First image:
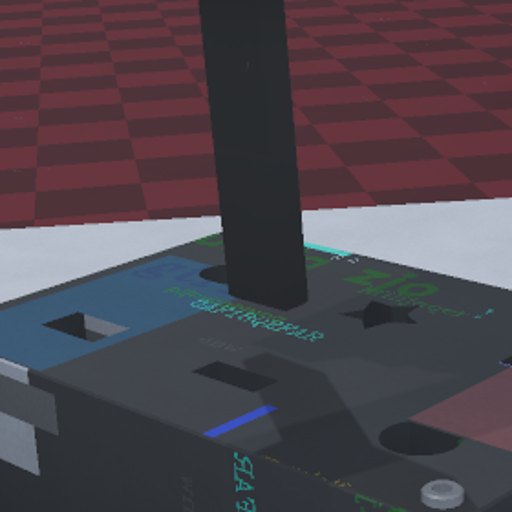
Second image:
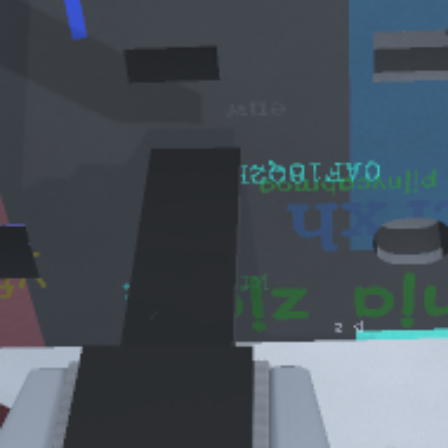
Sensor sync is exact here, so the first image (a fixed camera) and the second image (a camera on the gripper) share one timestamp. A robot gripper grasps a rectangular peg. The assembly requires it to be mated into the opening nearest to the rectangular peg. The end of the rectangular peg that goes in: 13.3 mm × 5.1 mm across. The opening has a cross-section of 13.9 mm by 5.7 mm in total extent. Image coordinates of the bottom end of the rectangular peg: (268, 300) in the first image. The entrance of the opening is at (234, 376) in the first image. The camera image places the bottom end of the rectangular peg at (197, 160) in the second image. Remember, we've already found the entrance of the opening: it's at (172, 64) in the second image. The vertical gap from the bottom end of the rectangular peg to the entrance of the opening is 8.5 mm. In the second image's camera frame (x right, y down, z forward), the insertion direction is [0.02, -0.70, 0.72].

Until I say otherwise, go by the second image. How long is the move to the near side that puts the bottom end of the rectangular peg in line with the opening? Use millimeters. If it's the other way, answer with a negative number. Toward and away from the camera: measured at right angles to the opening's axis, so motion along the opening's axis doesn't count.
10.2
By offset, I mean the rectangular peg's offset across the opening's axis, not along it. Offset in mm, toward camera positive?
-10.2 mm
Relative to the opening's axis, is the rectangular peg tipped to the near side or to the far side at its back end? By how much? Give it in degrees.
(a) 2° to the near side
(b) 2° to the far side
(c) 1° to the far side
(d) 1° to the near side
a
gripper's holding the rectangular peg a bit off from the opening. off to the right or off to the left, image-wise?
to the right
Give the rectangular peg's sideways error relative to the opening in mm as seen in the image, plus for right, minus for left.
+5.9 mm
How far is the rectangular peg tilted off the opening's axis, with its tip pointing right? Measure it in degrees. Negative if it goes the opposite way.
-1
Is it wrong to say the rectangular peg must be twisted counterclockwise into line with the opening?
No
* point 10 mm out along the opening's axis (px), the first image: (230, 315)
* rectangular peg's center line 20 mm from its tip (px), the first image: (257, 179)
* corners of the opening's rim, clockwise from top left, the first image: (191, 371), (217, 360), (279, 381), (253, 392)
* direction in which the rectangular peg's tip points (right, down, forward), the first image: [0.08, 0.93, 0.37]
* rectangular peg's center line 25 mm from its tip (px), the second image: (187, 264)
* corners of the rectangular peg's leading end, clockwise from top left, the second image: (156, 149), (236, 149), (237, 170), (158, 171)
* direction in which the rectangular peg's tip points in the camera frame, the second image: [-0.01, -0.68, 0.74]
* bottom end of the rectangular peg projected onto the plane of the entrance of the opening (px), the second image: (201, 128)
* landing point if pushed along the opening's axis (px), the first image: (271, 350)
